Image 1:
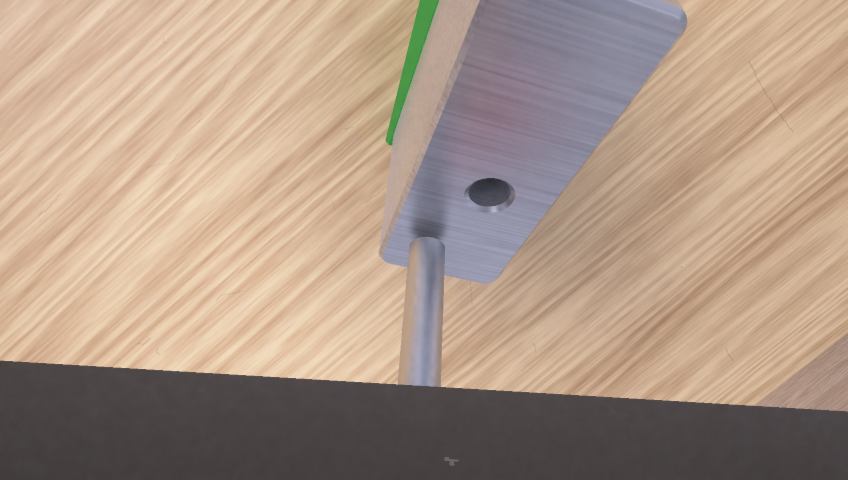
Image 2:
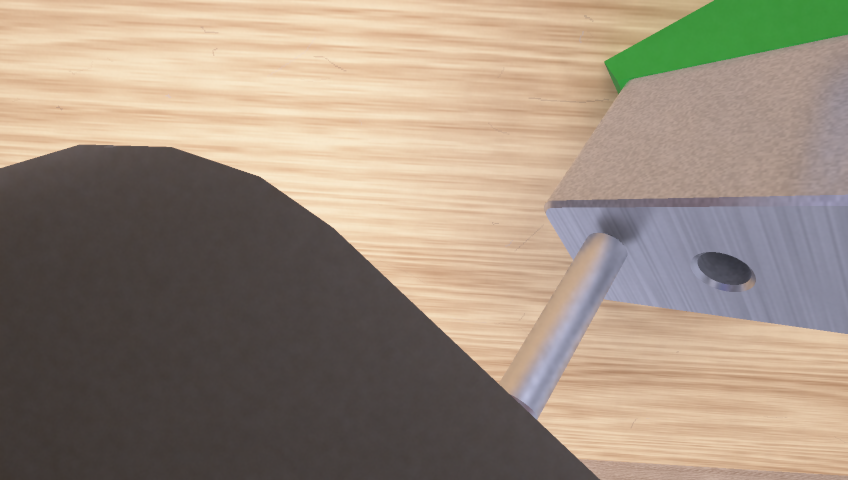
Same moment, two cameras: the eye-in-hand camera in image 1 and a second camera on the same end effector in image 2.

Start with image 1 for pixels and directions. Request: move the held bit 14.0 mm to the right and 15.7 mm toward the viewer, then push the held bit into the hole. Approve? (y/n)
Yes. It's already straight, so go ahead.
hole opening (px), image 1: (489, 195)
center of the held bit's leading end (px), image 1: (427, 245)
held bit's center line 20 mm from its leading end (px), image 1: (423, 318)
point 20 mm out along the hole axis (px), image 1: (491, 272)
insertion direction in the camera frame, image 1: [0.05, -0.79, 0.61]
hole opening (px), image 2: (722, 272)
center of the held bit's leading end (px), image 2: (608, 244)
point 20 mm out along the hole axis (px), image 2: (683, 359)
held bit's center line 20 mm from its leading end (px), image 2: (564, 320)
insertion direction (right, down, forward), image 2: [0.56, -0.72, 0.42]
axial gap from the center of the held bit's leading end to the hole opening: 1.9 mm
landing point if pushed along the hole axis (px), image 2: (611, 238)
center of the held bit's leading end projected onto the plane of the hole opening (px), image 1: (427, 239)
